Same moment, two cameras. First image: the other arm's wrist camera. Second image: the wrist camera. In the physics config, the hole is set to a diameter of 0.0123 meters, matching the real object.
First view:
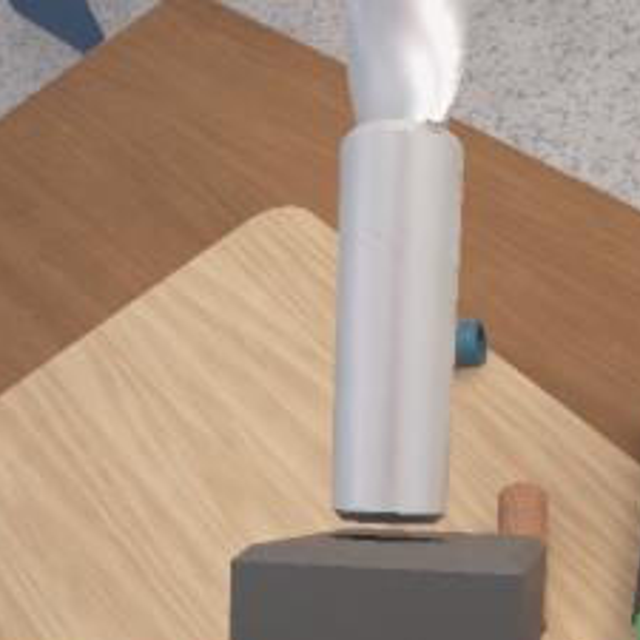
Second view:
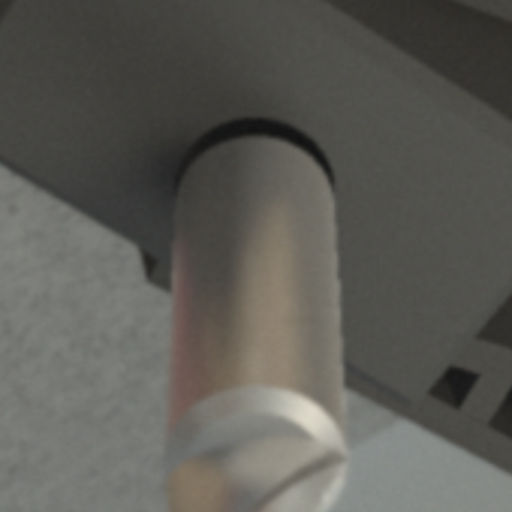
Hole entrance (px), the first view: x=388, y=538
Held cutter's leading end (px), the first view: x=388, y=522
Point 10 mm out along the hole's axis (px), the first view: x=392, y=439
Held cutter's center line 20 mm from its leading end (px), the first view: x=396, y=319
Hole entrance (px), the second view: x=254, y=189
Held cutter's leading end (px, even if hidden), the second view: x=254, y=200
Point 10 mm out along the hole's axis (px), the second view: x=254, y=253
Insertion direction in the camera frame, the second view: [0.00, -0.56, 0.83]
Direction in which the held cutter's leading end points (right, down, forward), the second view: [0.00, -0.56, 0.83]
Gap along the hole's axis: 2 mm
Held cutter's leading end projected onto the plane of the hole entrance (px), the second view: x=254, y=190
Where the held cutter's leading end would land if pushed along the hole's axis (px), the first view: x=388, y=538
